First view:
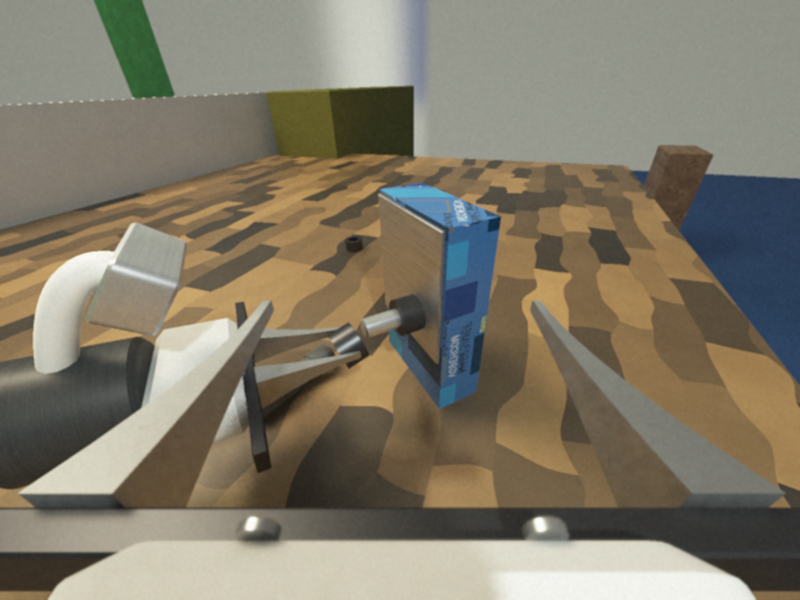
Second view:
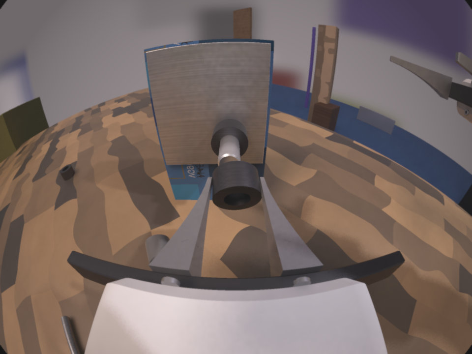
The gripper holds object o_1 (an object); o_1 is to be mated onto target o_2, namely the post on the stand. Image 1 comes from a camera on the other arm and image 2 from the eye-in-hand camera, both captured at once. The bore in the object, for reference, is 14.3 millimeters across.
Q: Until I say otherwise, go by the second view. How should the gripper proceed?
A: Swing the object's back end 3.2° left and 15.9° closer to the camera, pivoting on its leading end. Move the object 0.003 m left and 0.004 m closer to the camera. Then push it straight on.

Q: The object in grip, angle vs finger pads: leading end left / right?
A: Left

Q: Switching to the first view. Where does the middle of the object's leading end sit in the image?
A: [358, 339]

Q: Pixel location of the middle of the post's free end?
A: [363, 328]

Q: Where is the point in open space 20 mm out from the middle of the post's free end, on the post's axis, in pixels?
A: [334, 338]

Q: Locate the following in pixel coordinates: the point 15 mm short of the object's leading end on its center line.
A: [339, 351]

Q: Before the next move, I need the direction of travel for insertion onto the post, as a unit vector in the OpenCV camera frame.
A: [0.89, -0.27, 0.37]

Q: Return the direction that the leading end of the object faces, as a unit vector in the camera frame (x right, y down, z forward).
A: [0.82, -0.51, 0.24]

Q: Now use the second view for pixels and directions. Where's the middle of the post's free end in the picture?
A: [229, 164]

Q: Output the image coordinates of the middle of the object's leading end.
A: [235, 175]

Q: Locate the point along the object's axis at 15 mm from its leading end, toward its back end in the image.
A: [237, 198]

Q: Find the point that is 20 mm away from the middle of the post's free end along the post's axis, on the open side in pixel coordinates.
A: [228, 187]

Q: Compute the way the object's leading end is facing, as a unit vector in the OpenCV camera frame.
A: [-0.07, -0.81, 0.58]

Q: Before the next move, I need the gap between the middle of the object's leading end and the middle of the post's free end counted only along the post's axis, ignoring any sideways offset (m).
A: 0.005 m

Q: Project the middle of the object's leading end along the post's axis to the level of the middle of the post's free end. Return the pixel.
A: [235, 170]

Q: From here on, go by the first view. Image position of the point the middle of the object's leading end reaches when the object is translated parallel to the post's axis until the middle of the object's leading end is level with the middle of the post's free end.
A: [365, 336]
